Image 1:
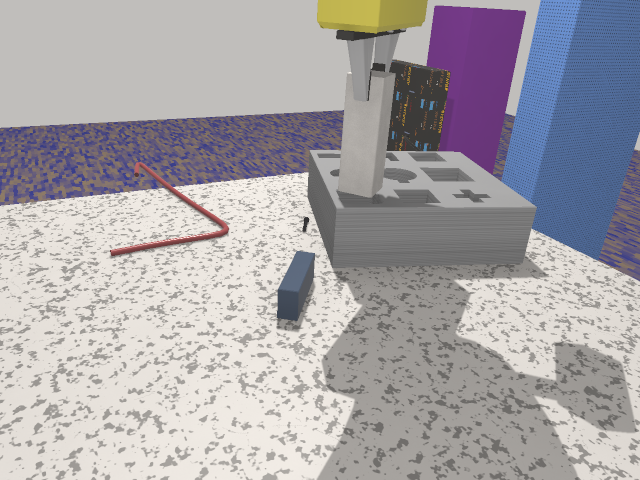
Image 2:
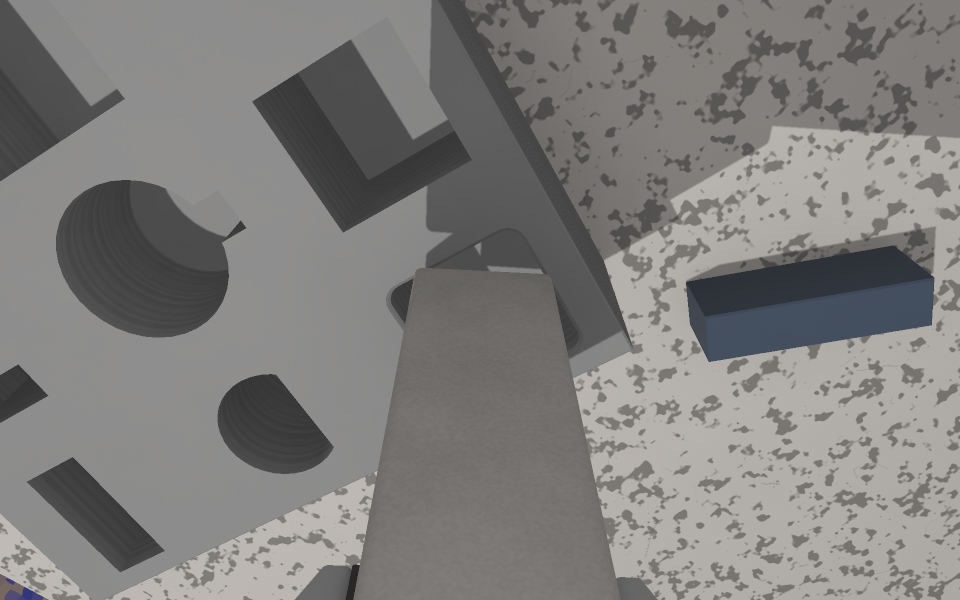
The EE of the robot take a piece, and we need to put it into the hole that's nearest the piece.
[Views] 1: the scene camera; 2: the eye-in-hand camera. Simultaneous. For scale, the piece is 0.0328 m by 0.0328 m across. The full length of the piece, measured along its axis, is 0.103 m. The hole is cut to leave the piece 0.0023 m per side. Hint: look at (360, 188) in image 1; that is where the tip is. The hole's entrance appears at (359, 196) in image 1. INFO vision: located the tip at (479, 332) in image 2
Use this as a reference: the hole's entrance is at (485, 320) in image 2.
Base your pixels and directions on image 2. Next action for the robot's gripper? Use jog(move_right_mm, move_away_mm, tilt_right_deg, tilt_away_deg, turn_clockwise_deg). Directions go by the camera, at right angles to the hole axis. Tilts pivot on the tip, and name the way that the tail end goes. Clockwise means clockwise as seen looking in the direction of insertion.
jog(1.3, 0.2, -1, 1, -33)
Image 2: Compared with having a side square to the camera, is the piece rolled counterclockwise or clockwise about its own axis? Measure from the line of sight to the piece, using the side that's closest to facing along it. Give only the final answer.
Clockwise
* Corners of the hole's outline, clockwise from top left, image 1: (335, 189), (373, 189), (383, 203), (343, 203)
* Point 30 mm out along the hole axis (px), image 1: (361, 164)
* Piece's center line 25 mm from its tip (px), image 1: (362, 162)
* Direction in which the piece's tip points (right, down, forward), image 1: [-0.06, 0.89, 0.44]
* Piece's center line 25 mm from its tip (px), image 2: (480, 385)
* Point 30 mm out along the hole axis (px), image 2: (484, 383)
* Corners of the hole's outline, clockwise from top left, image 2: (383, 295), (514, 225), (584, 344), (459, 405)
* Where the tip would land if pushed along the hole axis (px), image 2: (480, 319)
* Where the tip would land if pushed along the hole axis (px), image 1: (359, 195)
